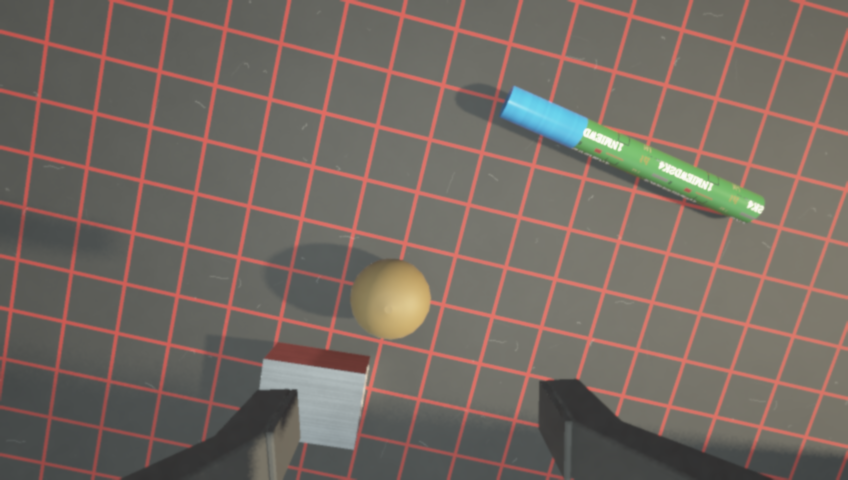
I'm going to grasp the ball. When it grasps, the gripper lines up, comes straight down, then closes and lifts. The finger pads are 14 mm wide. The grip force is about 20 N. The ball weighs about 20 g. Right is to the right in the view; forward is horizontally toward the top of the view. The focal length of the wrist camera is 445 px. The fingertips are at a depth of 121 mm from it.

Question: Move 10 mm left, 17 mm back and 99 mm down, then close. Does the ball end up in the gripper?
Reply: No

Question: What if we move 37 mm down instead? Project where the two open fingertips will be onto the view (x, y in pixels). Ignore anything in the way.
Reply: (325, 359) and (509, 353)

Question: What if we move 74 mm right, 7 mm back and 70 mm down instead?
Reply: (512, 344) and (661, 339)

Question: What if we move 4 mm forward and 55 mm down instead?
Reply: (334, 330) and (499, 325)

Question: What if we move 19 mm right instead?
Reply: (371, 412) and (608, 403)

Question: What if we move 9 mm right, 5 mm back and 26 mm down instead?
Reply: (346, 386) and (541, 379)

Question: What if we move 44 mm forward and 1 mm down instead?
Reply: (294, 253) and (542, 246)

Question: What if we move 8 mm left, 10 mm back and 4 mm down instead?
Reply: (274, 439) and (504, 430)
